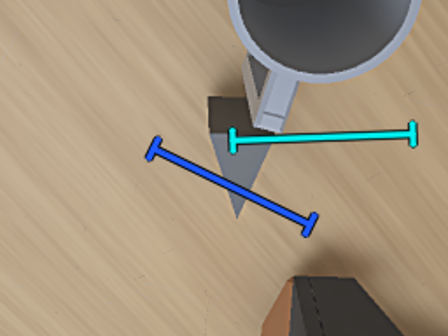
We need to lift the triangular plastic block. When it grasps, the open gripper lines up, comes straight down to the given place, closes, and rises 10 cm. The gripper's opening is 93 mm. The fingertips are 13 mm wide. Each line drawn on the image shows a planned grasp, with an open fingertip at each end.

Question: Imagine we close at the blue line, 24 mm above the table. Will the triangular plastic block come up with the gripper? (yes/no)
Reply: yes
